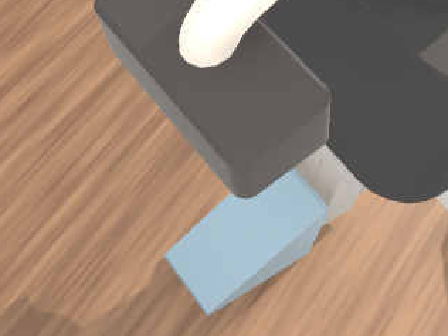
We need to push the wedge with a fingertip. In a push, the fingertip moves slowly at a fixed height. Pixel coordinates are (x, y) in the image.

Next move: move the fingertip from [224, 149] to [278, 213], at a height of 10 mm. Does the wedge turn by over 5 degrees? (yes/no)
yes
